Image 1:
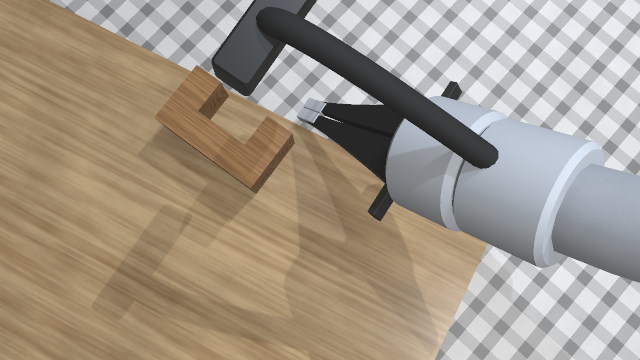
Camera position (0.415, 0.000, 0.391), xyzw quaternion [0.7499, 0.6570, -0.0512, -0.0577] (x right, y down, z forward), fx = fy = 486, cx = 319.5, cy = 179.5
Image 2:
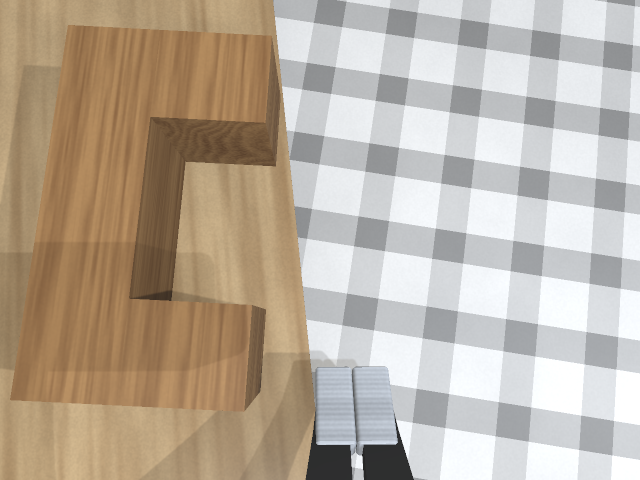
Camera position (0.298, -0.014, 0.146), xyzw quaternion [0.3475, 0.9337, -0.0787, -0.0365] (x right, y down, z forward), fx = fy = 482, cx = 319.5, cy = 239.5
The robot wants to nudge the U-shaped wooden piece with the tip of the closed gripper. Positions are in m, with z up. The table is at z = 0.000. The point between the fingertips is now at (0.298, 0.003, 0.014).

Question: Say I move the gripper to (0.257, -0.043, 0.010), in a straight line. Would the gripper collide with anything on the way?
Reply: No

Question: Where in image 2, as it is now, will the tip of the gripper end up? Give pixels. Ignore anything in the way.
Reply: (352, 157)

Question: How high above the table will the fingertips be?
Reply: 0.010 m
